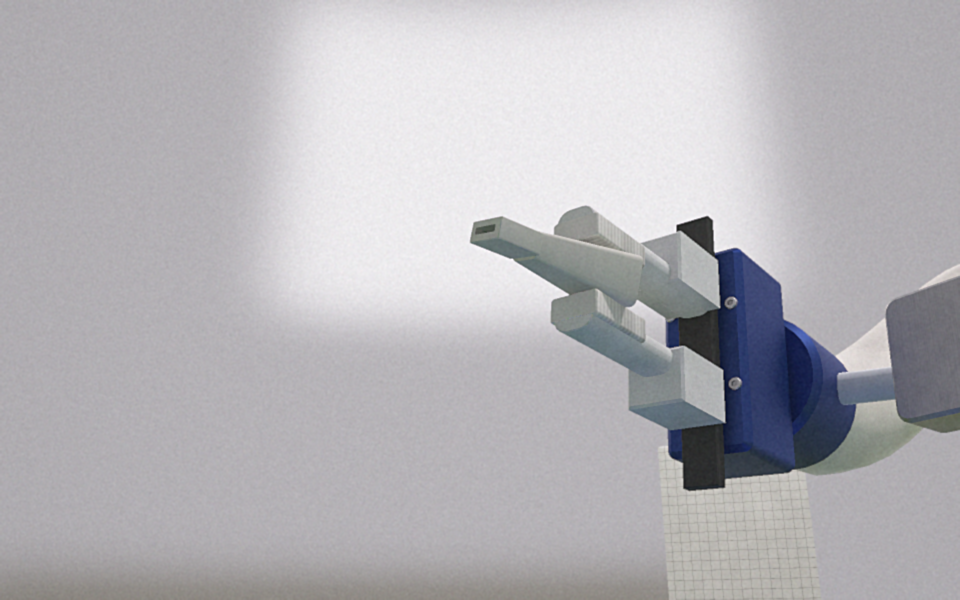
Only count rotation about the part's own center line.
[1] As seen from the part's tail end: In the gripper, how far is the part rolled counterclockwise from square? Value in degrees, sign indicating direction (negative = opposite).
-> 14
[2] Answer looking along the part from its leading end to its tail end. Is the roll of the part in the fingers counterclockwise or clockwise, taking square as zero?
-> clockwise
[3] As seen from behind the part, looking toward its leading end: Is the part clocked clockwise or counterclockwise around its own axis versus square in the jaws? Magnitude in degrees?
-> 14° counterclockwise
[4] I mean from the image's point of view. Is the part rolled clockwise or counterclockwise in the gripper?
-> clockwise
